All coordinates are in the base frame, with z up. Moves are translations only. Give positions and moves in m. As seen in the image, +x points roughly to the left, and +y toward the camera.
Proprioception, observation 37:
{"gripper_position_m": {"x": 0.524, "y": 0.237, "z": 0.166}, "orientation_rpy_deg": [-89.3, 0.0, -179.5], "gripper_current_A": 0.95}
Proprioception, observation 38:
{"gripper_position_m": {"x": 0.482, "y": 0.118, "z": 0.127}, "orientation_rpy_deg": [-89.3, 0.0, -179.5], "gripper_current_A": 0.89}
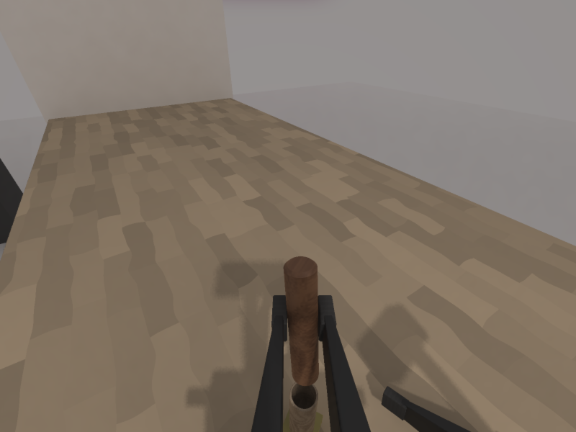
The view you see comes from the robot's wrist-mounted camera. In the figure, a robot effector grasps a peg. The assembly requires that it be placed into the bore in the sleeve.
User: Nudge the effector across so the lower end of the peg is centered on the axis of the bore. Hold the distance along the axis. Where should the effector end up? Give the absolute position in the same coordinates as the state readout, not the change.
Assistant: {"x": 0.482, "y": 0.118, "z": 0.127}
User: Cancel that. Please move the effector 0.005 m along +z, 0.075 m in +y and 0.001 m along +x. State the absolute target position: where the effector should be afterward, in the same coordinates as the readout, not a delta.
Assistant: {"x": 0.483, "y": 0.193, "z": 0.132}
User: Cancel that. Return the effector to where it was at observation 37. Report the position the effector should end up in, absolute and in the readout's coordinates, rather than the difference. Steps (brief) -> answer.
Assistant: Now at {"x": 0.482, "y": 0.118, "z": 0.127}
Move by {"x": 0.042, "y": 0.119, "z": 0.039}
x: 0.482 + 0.042 = 0.524
y: 0.118 + 0.119 = 0.237
z: 0.127 + 0.039 = 0.166
Final answer: {"x": 0.524, "y": 0.237, "z": 0.166}
